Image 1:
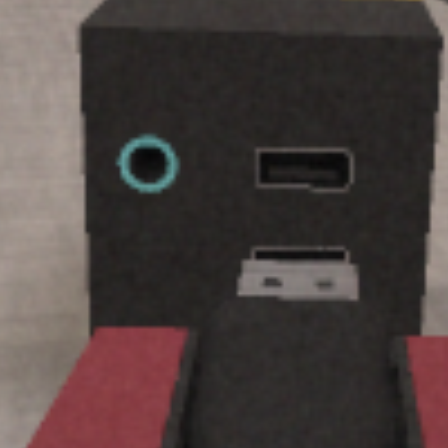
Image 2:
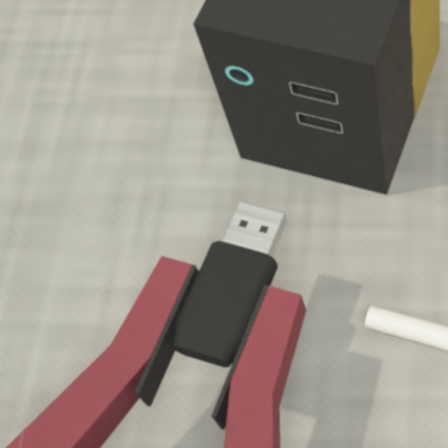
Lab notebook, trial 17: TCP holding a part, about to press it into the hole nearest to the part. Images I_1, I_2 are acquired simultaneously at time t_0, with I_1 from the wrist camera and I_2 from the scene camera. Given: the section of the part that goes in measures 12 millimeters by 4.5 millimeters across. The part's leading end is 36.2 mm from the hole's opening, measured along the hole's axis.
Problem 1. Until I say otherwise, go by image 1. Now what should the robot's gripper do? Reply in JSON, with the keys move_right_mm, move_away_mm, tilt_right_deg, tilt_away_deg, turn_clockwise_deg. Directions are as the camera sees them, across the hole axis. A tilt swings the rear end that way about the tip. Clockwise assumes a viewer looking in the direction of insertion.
{"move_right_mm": 0.1, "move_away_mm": -0.2, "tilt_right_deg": 0, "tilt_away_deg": 0, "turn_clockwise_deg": 0}
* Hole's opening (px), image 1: (303, 169)
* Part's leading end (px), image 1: (299, 280)
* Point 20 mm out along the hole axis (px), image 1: (301, 222)
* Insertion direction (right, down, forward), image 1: [0.00, -0.33, 0.94]
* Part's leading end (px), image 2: (263, 210)
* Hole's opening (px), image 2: (313, 93)
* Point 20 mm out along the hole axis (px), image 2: (287, 155)
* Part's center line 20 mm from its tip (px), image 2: (232, 283)
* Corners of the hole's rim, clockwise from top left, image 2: (290, 82), (335, 93), (337, 104), (292, 93)
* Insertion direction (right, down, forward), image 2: [0.29, -0.83, 0.48]
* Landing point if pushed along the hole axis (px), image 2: (313, 93)
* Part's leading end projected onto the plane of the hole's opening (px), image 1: (302, 170)
